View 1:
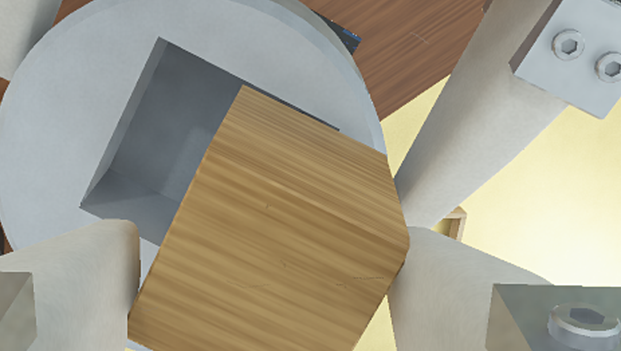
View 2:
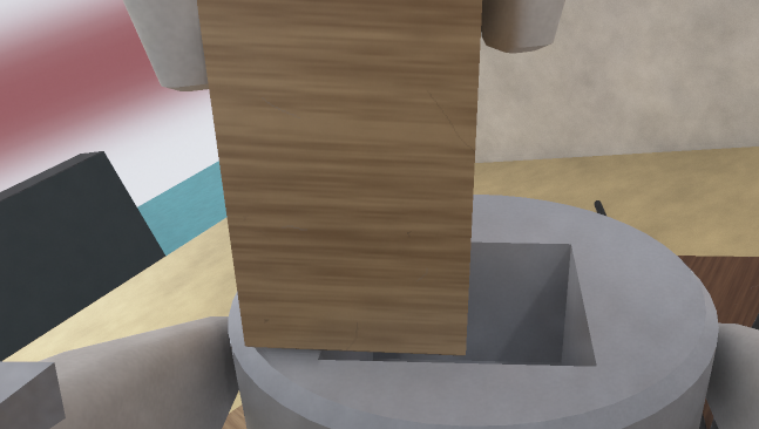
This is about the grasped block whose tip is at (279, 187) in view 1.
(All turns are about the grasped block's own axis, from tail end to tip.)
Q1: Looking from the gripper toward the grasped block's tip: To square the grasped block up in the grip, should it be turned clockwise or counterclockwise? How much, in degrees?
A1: Counterclockwise, 24 degrees
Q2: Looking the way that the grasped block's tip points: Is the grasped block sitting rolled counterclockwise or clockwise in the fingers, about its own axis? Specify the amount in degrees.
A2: Clockwise, 24 degrees
